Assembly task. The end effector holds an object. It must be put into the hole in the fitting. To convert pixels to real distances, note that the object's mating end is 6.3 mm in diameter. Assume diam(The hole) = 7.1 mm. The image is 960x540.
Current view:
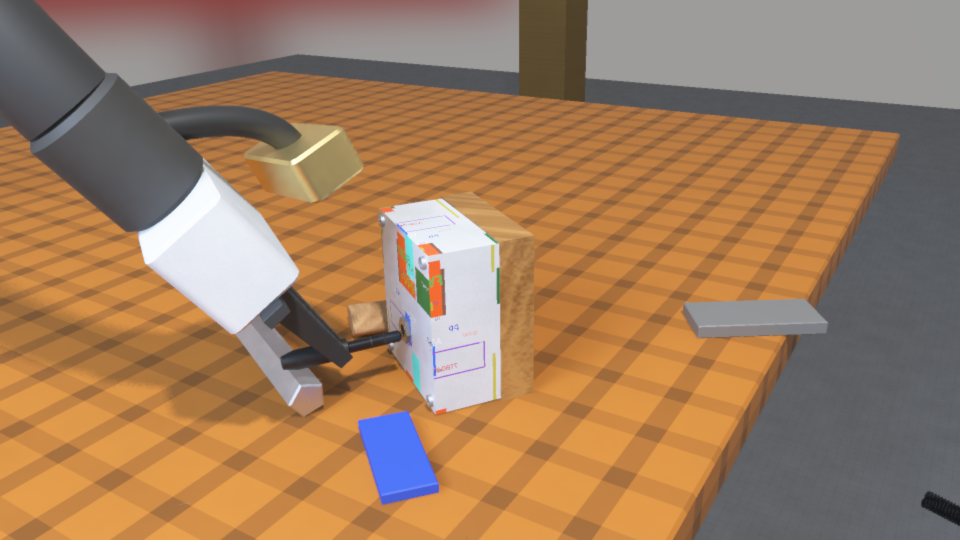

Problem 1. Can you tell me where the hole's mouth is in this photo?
(402, 330)
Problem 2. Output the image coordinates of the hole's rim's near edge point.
(404, 329)
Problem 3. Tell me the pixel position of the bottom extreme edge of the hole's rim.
(404, 336)
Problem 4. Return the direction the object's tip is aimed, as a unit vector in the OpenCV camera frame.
[0.90, -0.19, 0.39]
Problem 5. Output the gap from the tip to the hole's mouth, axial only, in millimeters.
1.9 mm
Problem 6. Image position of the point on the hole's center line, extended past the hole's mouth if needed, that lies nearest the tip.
(399, 331)
